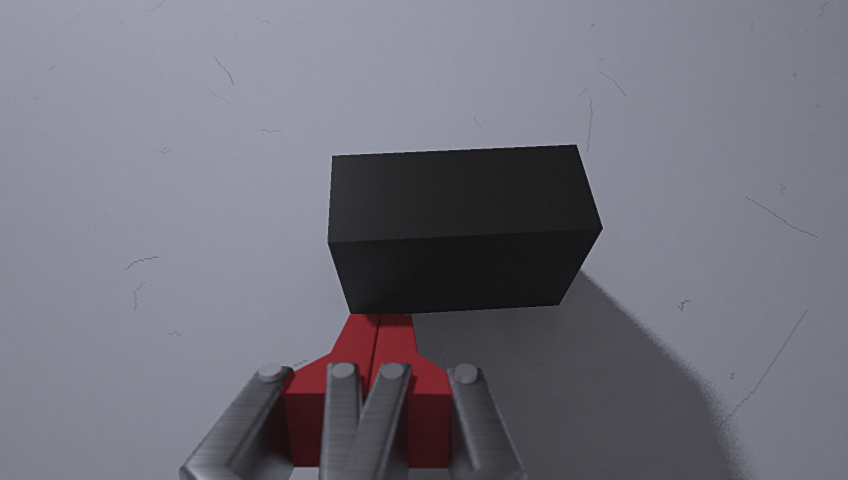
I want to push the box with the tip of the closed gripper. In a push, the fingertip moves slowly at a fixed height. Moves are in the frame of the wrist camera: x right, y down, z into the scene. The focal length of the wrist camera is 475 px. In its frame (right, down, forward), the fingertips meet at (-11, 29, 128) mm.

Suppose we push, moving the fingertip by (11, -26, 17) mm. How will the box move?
It slides, and turns clockwise by about 15° (seen from above).
